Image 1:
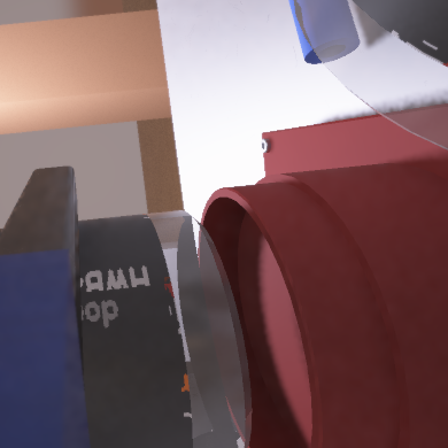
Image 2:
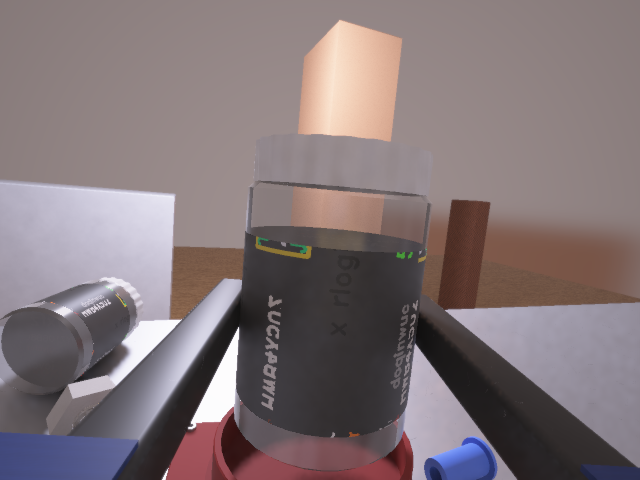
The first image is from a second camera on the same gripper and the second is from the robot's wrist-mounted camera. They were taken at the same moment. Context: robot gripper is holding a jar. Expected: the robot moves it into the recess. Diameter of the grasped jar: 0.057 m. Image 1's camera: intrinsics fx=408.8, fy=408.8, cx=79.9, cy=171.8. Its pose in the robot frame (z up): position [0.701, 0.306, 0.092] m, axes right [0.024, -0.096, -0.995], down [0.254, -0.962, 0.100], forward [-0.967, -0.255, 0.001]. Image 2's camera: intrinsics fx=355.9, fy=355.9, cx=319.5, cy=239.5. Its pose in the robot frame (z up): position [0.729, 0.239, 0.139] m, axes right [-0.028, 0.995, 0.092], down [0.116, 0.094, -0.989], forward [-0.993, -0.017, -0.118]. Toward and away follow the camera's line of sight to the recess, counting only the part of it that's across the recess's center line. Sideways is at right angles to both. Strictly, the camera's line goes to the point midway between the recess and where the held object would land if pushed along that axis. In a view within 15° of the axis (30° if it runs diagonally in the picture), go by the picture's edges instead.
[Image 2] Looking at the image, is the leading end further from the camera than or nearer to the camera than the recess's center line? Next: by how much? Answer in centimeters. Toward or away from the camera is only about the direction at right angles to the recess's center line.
Nearer, 0.1 cm

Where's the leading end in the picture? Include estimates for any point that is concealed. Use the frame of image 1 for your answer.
x=204, y=326

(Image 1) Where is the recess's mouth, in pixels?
x=238, y=323

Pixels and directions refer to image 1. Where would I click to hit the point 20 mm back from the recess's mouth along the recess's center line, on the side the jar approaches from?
x=157, y=331

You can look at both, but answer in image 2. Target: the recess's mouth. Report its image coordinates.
x=314, y=433

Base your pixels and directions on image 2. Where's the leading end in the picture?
x=318, y=412

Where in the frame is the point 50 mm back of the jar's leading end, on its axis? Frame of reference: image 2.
x=332, y=269

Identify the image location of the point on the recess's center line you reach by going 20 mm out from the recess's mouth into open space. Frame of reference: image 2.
x=319, y=379

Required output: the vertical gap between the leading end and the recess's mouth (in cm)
0.9 cm

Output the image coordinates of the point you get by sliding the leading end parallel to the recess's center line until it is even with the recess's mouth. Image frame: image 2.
x=316, y=435

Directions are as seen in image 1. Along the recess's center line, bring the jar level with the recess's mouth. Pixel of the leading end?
x=239, y=322
